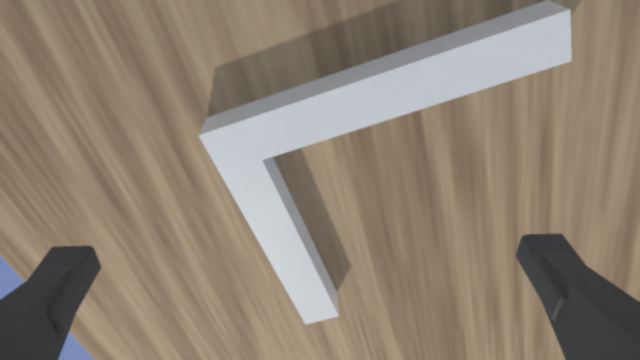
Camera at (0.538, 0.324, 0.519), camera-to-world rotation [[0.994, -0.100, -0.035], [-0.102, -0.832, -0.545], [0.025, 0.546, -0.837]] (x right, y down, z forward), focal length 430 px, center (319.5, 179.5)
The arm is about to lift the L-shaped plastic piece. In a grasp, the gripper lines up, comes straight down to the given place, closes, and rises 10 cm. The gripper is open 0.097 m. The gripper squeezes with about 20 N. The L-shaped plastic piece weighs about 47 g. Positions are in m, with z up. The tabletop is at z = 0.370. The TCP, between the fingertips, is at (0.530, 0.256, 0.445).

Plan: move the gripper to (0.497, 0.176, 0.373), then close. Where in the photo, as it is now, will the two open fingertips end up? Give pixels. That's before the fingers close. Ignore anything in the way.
(157, 282) and (361, 277)

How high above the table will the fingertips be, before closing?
0.003 m

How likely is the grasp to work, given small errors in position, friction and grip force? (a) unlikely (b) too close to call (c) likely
c
